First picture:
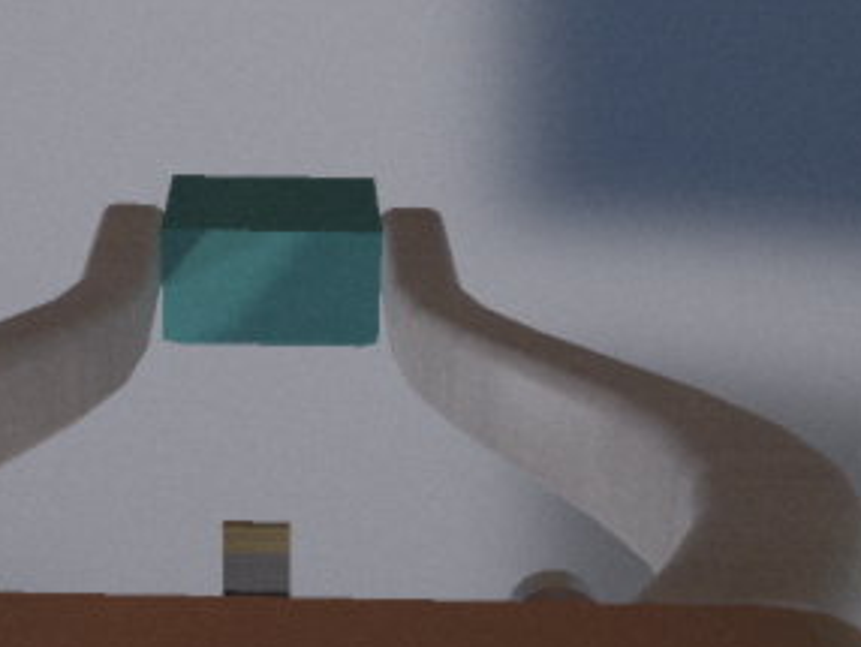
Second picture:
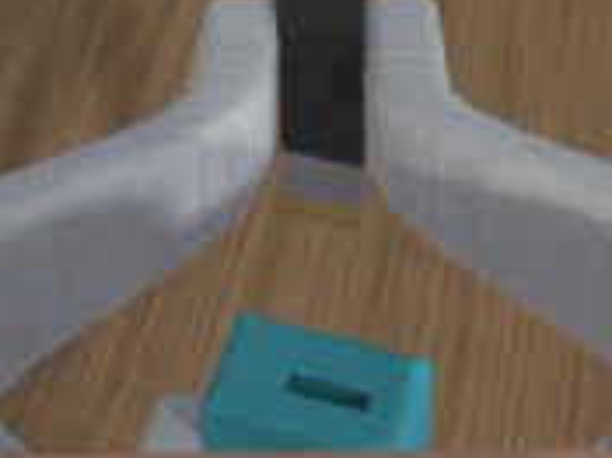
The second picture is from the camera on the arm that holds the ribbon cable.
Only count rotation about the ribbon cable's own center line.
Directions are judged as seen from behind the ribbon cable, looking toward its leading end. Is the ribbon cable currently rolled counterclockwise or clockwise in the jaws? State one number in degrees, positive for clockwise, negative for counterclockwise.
16
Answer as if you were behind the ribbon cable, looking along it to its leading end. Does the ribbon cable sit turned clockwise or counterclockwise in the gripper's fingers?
clockwise
